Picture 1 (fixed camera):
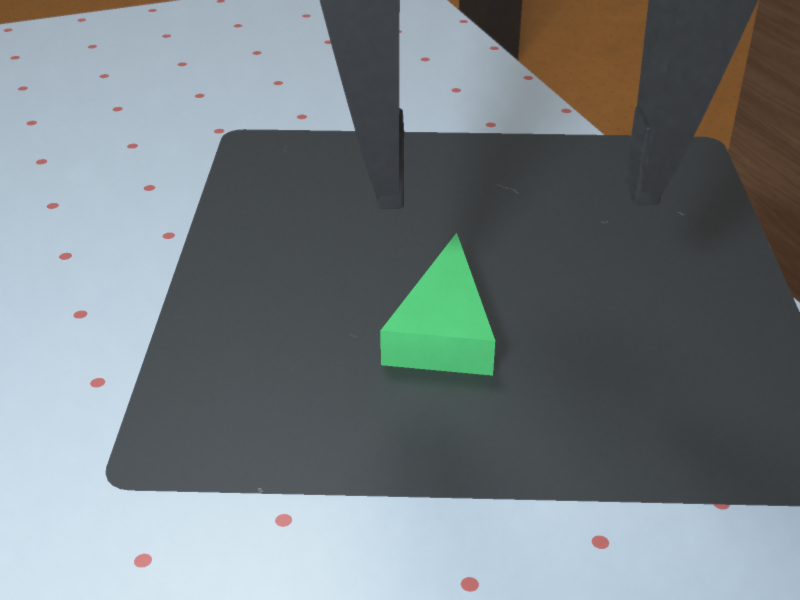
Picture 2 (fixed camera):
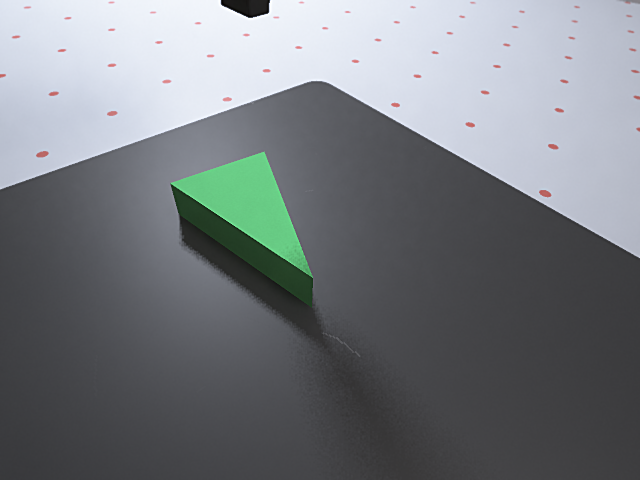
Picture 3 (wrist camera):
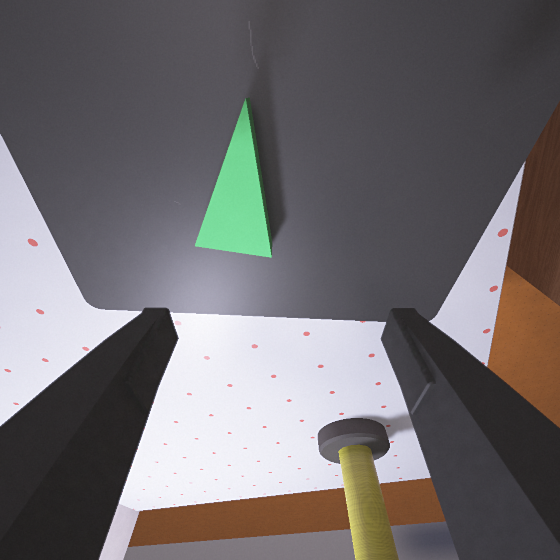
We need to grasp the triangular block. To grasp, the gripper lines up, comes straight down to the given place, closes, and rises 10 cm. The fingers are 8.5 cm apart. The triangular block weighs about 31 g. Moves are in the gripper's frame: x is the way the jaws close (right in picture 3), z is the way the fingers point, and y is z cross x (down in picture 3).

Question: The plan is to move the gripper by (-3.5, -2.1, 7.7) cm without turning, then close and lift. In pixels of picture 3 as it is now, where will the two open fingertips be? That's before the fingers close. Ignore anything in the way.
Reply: (151, 206) and (292, 206)

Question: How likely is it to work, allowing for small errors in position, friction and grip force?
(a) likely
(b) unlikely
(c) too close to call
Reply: a
